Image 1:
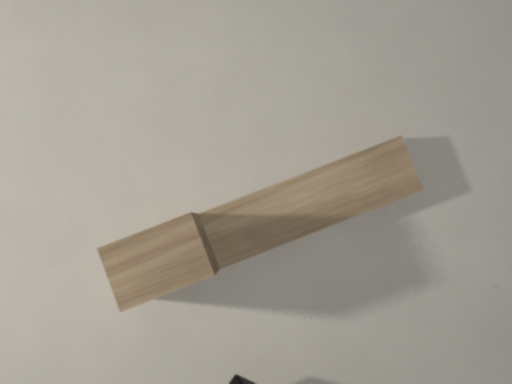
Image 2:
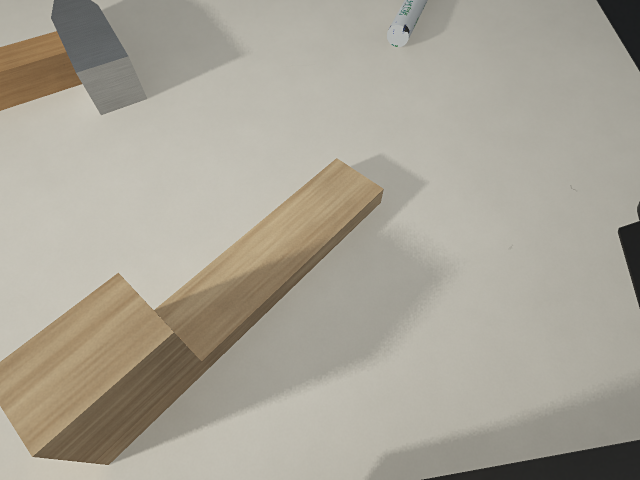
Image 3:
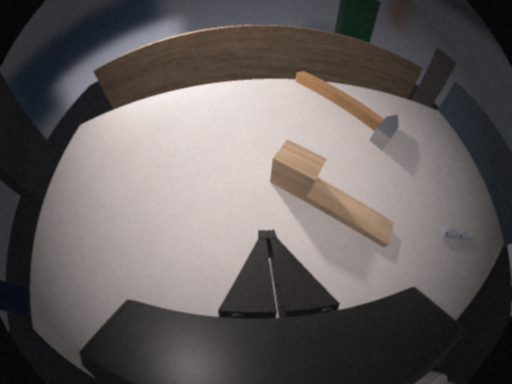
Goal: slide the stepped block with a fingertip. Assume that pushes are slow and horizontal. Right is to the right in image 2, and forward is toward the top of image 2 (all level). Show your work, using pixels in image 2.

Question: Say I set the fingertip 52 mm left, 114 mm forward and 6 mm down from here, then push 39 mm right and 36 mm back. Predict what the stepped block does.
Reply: Center of mass: [189, 316]
Path: [195, 239] to [271, 307]
Looking along the push, its line passes 27 mm left of the center of mass.
Pushing on the left turns it clockwise.
Answer: It slides, and turns clockwise by about 40° (seen from above).
